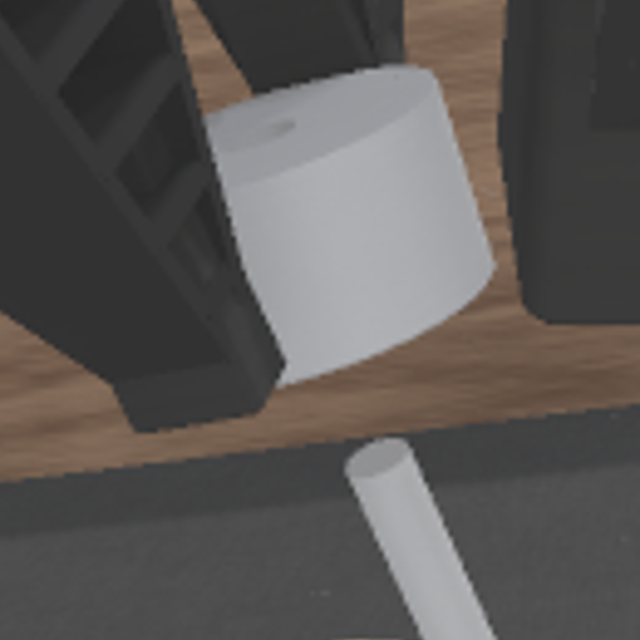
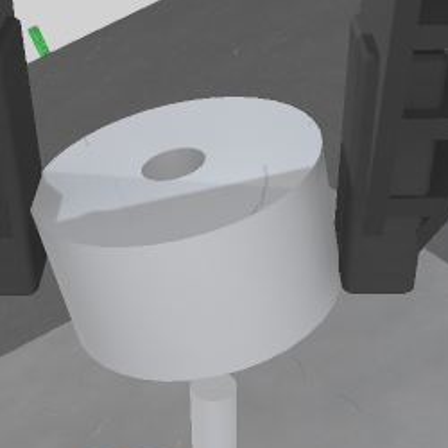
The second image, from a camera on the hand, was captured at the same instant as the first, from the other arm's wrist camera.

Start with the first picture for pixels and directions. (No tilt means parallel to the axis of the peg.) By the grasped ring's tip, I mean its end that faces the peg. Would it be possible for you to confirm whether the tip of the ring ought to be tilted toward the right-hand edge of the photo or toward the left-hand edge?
It ought to be tilted toward the right-hand edge.
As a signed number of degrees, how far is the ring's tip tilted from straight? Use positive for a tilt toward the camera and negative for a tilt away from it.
+9°
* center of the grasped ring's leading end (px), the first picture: (318, 321)
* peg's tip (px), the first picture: (376, 458)
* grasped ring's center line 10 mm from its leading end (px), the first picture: (286, 227)
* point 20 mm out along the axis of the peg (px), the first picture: (302, 293)
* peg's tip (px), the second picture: (213, 385)
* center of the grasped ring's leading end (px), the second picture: (206, 293)
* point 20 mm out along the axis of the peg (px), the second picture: (211, 270)
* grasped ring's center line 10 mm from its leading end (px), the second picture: (190, 230)
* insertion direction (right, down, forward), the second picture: [0.01, 0.78, 0.63]
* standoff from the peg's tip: 16 mm
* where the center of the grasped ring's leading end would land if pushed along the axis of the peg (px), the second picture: (208, 385)
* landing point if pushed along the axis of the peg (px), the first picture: (378, 454)
